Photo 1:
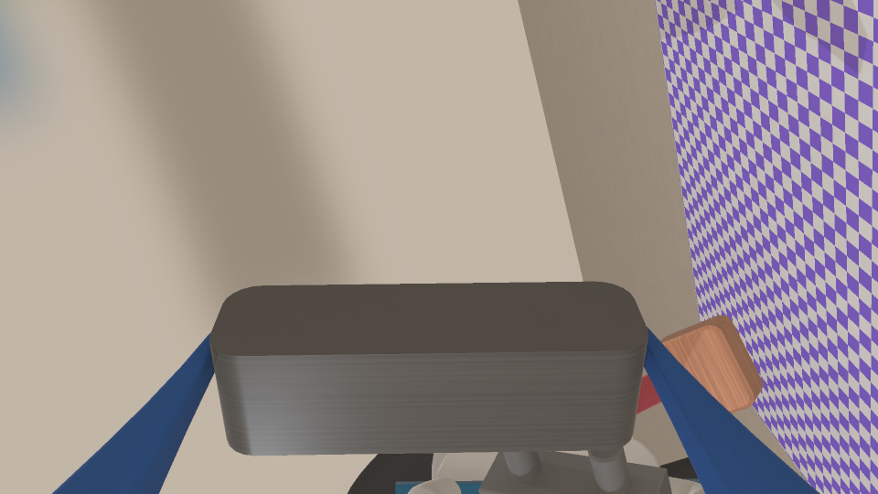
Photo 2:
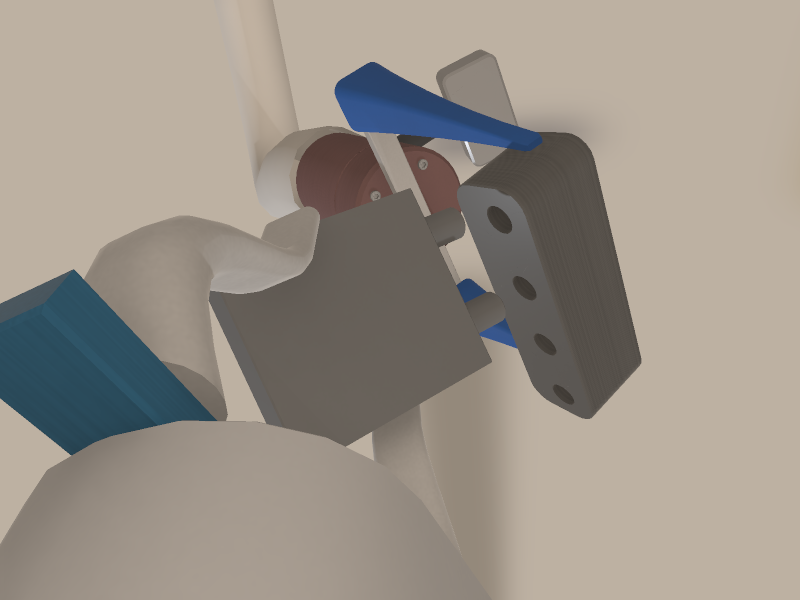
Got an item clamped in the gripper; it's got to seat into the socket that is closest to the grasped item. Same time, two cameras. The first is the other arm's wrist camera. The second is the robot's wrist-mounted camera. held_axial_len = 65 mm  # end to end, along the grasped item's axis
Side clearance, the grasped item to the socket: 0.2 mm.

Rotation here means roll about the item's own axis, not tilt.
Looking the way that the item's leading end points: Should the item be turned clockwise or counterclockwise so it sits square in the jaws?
Clockwise

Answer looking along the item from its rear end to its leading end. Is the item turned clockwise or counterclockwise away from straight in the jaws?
Counterclockwise

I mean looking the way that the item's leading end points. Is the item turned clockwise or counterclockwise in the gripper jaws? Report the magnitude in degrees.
Counterclockwise, 29°
